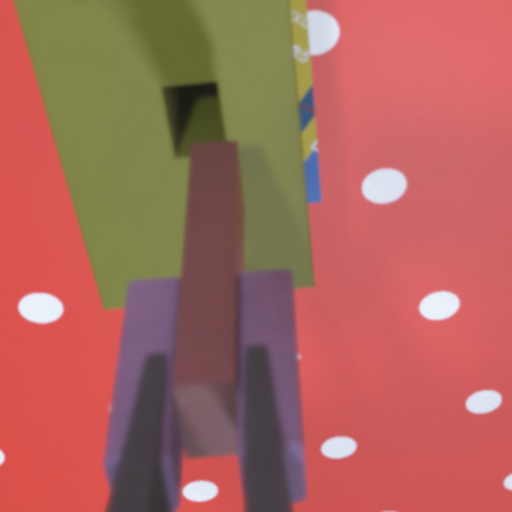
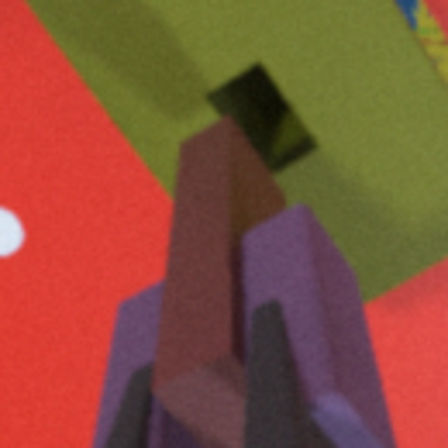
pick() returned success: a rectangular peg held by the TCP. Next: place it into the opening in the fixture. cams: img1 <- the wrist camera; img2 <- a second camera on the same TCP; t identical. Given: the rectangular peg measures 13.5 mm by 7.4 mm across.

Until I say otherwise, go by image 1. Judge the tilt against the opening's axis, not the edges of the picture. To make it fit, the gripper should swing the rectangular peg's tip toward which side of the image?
Left
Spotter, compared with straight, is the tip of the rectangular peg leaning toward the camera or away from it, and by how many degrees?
Away from the camera, 3°
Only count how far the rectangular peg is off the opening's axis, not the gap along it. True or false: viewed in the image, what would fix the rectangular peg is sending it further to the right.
False
